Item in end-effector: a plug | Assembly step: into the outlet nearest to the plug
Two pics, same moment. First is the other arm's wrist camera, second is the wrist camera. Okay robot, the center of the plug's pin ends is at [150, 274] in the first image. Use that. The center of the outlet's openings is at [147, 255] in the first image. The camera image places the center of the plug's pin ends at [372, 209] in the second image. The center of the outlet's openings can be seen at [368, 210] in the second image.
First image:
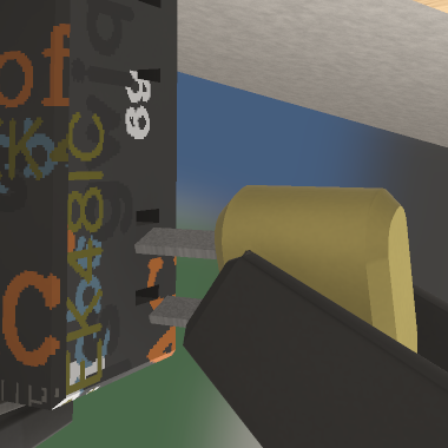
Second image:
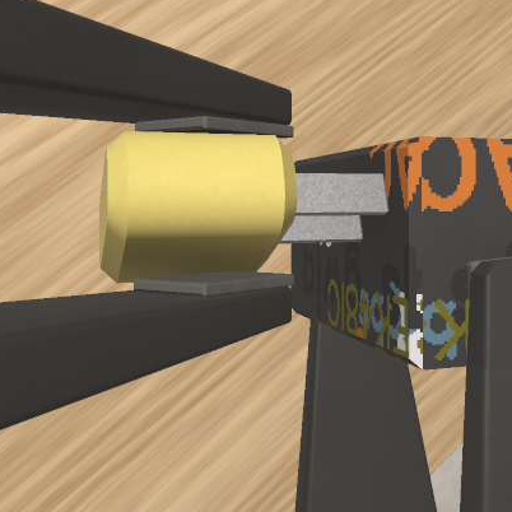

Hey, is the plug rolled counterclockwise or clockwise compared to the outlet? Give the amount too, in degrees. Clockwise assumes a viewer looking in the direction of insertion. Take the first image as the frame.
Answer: 21.1° counterclockwise
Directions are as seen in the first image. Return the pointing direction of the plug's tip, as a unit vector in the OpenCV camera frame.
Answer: [-0.88, 0.01, 0.48]
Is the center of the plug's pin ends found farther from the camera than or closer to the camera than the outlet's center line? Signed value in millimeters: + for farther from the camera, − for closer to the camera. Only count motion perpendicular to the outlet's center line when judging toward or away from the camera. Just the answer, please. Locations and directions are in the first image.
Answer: 0.8
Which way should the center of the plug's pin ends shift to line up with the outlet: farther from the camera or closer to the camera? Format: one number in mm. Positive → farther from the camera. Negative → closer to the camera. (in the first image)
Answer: -0.8
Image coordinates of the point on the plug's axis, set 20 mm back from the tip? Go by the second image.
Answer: [249, 210]
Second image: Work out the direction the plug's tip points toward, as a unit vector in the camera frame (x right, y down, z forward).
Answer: [0.92, 0.01, 0.38]
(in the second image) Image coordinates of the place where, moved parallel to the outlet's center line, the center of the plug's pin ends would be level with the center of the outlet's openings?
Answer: [374, 209]
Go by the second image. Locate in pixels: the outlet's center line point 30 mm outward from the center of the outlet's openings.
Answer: [182, 212]
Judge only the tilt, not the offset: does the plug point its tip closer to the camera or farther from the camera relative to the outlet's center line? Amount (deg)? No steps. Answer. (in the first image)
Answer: 0.0°
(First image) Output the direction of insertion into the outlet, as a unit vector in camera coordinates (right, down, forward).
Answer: [-0.88, 0.01, 0.48]
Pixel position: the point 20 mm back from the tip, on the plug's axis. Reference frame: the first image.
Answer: [263, 285]
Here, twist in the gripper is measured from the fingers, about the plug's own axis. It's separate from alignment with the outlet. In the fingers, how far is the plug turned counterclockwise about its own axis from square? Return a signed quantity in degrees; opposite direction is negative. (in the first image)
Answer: 21.1
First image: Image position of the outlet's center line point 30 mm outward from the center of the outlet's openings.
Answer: [323, 269]
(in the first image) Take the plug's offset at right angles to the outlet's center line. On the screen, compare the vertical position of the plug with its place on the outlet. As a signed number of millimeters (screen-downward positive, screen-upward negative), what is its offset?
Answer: +3.0 mm
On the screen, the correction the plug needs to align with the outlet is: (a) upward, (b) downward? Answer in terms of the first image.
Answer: (a) upward
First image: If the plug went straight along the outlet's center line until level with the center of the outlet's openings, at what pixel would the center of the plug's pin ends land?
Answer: [148, 274]
